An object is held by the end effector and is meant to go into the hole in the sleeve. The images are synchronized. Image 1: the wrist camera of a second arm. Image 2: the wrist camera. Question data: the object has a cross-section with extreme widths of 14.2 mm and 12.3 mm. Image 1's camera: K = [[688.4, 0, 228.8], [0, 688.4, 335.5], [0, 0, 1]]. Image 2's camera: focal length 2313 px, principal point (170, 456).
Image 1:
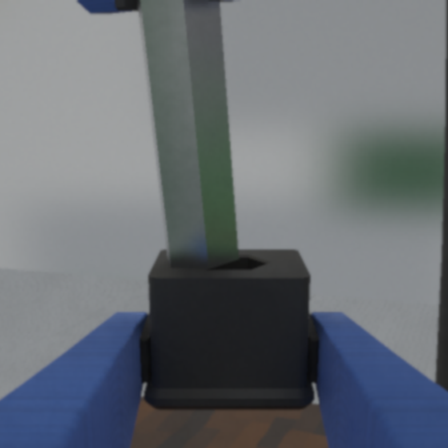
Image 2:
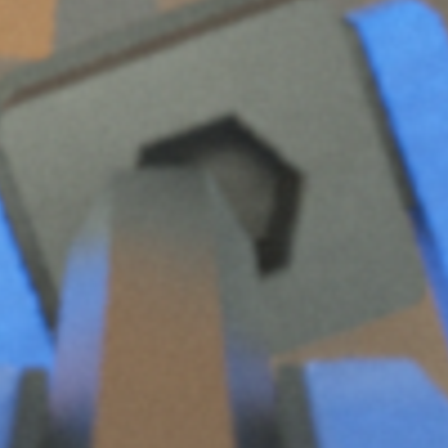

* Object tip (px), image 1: (202, 258)
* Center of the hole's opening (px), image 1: (229, 262)
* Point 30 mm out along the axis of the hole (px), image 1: (229, 89)
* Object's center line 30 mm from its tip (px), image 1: (185, 83)
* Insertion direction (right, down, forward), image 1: [0.00, 0.95, 0.31]
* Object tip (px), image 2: (161, 246)
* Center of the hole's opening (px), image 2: (215, 208)
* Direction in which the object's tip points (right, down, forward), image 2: [-0.01, -0.34, 0.94]
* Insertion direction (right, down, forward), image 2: [-0.05, -0.23, 0.97]
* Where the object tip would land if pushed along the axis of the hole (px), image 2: (160, 244)
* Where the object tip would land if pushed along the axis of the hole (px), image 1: (202, 263)
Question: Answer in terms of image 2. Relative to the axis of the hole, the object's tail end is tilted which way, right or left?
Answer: Left
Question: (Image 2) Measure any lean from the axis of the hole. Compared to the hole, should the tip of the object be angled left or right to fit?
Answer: Left.
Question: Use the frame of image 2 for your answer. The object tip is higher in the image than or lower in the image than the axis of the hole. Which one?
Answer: Lower
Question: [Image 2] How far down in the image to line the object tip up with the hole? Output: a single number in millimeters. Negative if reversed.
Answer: -2.8
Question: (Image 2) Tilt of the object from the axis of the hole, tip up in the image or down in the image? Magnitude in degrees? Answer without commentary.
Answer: Up, 6°
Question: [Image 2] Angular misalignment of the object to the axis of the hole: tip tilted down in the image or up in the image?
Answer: Up
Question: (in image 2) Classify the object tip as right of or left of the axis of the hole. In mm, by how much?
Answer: Left, 4.2 mm
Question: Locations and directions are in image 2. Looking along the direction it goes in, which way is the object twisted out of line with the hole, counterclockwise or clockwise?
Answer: It's twisted 20° clockwise out of line.
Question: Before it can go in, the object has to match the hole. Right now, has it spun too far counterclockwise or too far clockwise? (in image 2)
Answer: clockwise
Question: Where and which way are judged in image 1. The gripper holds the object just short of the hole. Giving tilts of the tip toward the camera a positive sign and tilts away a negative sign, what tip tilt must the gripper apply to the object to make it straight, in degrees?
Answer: +5°
